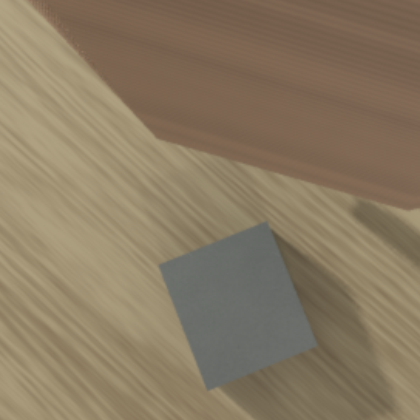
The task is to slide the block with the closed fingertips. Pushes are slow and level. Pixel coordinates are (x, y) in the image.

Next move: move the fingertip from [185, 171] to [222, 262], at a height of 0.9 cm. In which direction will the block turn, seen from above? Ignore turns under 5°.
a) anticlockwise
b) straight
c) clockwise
b
